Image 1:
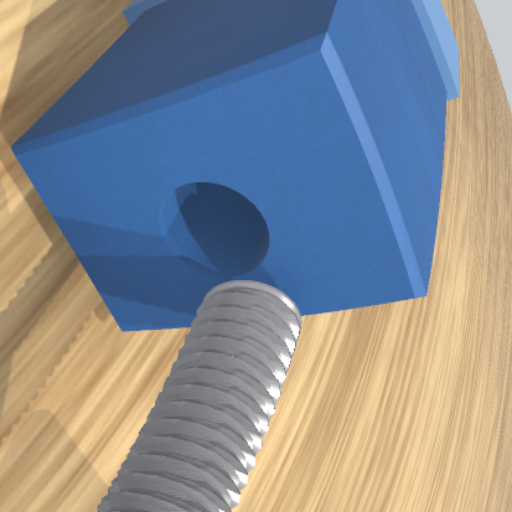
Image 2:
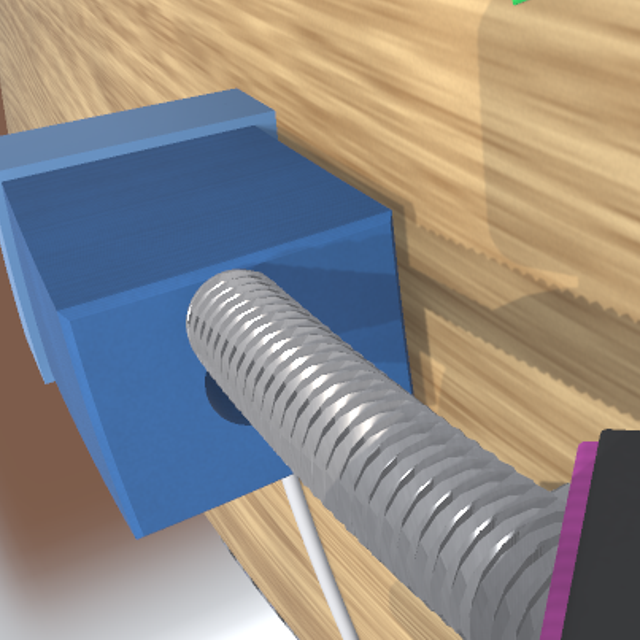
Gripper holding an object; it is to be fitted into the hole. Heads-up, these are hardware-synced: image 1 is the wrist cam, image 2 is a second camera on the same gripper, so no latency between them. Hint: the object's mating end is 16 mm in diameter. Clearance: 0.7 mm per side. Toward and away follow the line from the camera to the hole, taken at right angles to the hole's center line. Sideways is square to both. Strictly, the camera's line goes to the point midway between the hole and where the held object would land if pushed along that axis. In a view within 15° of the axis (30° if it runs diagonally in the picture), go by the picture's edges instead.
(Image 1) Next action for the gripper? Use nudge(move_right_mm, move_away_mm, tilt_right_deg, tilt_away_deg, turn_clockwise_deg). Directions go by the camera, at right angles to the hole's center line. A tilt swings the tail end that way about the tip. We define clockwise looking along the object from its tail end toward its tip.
nudge(-10.8, -7.6, -4, -2, 0)
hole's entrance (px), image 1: (212, 231)
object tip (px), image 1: (251, 314)
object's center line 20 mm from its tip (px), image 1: (205, 429)
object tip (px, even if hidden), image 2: (235, 319)
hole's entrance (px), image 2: (256, 376)
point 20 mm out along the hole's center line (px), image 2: (319, 442)
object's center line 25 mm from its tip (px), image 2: (309, 394)
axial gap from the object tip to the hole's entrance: 4 mm
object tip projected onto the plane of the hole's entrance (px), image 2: (224, 307)
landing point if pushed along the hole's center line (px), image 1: (260, 295)
